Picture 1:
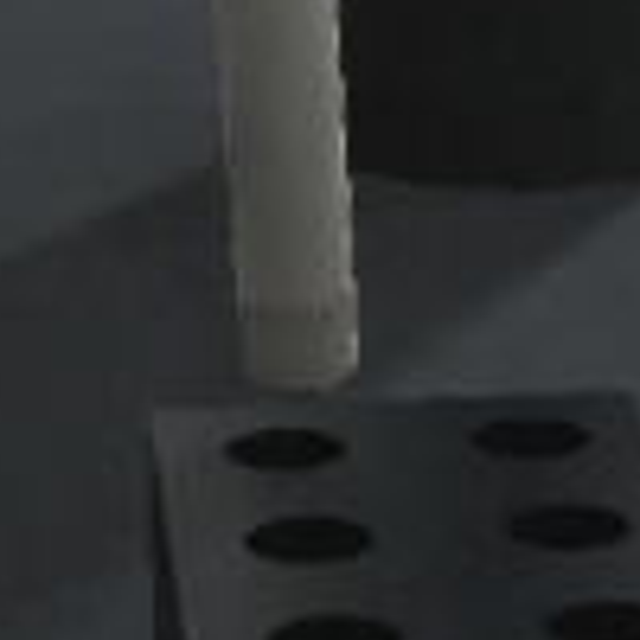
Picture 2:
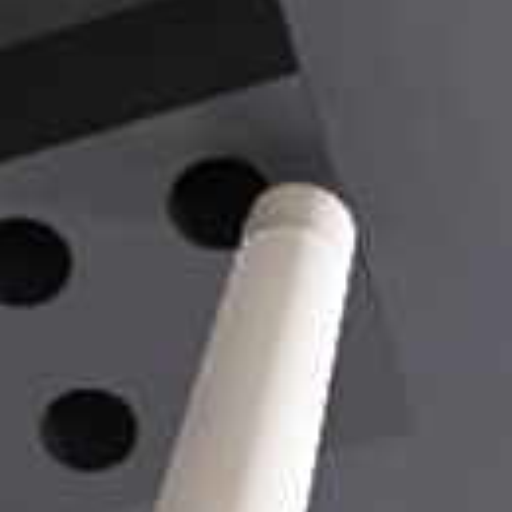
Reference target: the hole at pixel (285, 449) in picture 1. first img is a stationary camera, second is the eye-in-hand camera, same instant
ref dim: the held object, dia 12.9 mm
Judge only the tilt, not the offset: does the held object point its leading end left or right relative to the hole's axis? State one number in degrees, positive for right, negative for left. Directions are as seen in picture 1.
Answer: 3
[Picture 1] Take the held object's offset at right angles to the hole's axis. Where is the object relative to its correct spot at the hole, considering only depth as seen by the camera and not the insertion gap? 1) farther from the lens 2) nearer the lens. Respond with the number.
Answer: 1
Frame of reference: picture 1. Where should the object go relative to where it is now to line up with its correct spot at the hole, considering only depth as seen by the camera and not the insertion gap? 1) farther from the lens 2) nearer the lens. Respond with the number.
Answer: 2
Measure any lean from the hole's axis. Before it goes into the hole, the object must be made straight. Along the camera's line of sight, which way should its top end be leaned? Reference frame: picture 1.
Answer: Away from the camera
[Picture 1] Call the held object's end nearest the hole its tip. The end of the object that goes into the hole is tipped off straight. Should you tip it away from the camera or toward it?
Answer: toward
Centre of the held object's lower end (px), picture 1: [301, 367]
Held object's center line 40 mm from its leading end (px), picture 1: [279, 52]
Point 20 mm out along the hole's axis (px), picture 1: [283, 276]
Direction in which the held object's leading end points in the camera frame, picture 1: [0.03, 0.88, 0.48]
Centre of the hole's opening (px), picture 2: [220, 203]
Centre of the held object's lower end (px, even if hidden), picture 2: [301, 226]
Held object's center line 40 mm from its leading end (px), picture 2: [249, 434]
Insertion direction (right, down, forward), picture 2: [0.02, -0.32, 0.95]
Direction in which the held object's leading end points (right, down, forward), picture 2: [0.26, -0.32, 0.91]
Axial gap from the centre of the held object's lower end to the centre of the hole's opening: 6.4 mm
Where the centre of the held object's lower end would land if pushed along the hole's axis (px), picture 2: [295, 200]
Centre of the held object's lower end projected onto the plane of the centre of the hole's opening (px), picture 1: [301, 420]
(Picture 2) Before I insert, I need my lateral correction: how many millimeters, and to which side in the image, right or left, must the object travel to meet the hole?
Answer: 9.5 mm, left
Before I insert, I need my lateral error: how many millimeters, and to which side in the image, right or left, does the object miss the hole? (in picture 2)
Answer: 9.5 mm, right
